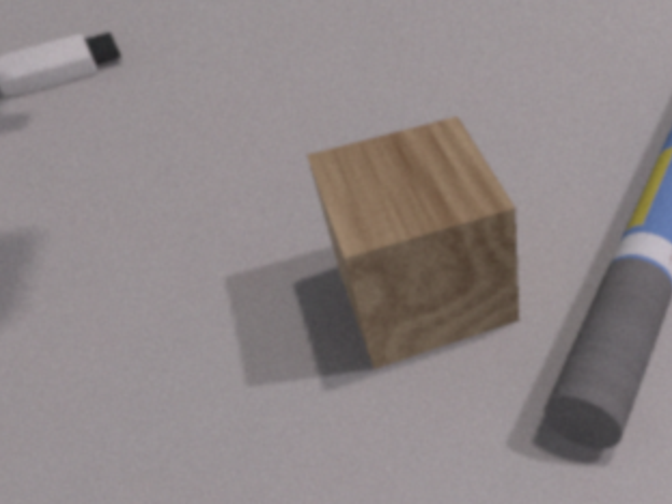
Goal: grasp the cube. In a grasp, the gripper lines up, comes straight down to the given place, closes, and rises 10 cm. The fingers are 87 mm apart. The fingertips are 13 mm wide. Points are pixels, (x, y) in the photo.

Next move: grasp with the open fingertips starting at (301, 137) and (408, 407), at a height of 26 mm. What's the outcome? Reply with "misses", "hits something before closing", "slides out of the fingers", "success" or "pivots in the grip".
success
